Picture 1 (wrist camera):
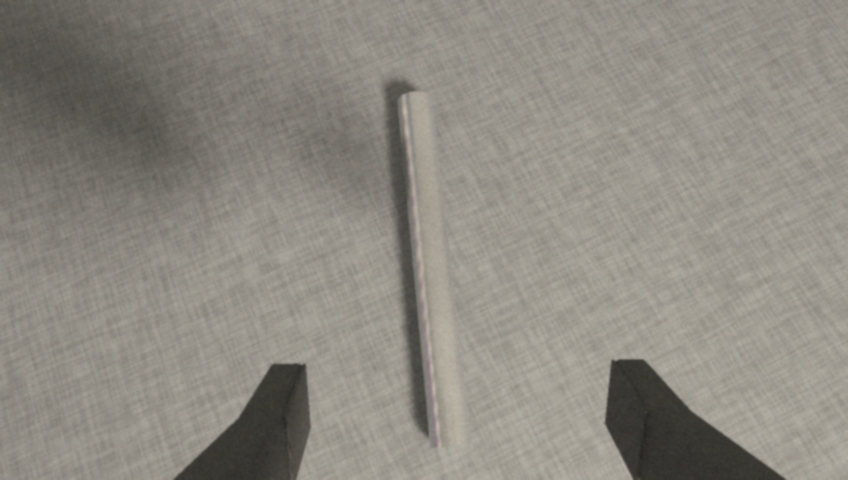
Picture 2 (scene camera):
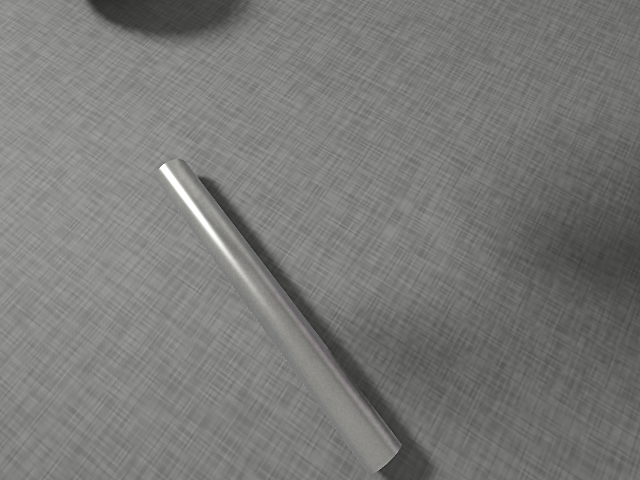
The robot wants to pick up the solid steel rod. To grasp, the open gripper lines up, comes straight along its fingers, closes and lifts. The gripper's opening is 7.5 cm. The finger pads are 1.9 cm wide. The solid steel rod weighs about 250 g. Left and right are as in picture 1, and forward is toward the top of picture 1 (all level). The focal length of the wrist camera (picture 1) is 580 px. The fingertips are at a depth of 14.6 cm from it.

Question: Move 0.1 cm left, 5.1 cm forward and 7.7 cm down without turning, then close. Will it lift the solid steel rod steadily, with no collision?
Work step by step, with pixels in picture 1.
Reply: Open fingertips: [348, 272] and [535, 270]
Their height above the table: 2.5 cm
Way in: clear.
Between the pads: nothing. They close 0.4 cm short of it.
Answer: No.
